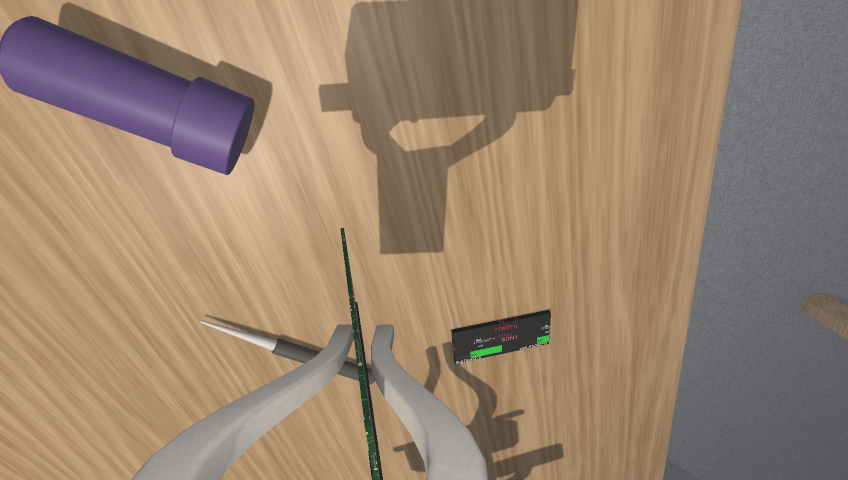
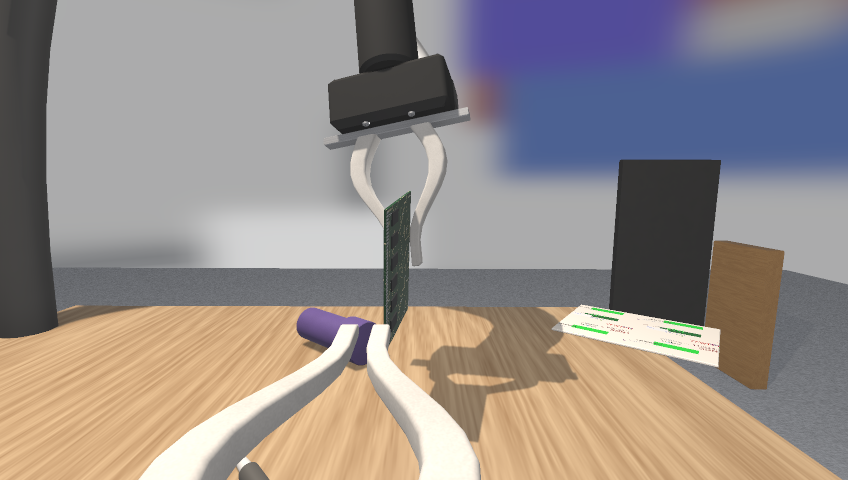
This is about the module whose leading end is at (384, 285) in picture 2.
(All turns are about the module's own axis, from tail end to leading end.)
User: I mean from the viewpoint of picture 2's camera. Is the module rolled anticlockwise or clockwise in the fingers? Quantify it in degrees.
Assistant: 14° clockwise

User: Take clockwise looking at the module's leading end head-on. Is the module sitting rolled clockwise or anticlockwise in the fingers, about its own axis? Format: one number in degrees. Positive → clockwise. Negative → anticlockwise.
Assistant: +14

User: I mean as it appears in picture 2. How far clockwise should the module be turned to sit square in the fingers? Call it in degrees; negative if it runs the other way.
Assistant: -14

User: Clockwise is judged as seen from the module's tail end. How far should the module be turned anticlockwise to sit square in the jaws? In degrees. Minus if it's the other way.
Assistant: -14

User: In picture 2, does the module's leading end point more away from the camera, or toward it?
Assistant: toward
